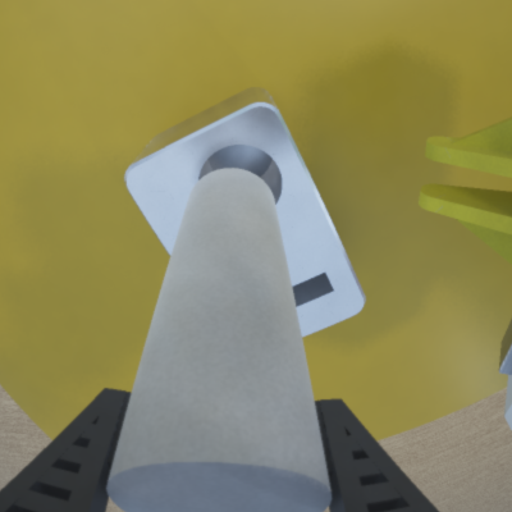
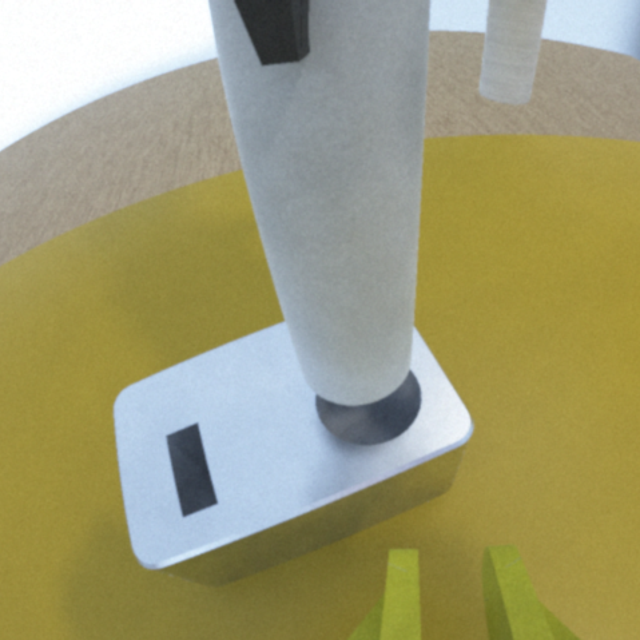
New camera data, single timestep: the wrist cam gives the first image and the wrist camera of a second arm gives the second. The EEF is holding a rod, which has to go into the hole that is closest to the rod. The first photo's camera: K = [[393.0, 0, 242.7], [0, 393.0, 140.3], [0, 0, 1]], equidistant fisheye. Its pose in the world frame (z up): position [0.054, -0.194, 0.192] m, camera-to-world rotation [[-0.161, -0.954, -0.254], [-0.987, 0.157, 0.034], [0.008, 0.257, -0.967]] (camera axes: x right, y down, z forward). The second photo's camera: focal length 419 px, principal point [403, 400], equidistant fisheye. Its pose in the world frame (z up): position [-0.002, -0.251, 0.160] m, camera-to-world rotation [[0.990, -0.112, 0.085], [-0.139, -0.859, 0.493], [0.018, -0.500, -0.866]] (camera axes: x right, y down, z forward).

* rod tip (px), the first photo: [231, 209]
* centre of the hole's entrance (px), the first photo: [240, 185]
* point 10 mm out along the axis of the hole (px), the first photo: [240, 195]
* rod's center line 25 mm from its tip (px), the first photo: [229, 245]
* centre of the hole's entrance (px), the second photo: [368, 396]
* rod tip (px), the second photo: [355, 356]
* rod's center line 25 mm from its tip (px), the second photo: [347, 293]
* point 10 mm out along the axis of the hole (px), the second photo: [366, 378]
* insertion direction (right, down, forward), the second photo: [-0.02, 0.50, 0.87]
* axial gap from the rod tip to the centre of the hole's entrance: 16 mm
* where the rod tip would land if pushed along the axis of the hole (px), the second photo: [359, 387]
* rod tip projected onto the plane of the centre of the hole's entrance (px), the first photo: [232, 192]
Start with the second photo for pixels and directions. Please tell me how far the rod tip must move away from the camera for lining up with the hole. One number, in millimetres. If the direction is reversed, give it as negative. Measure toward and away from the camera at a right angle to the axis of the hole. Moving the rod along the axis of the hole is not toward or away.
-4
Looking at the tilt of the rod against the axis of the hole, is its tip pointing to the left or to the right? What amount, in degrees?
0°
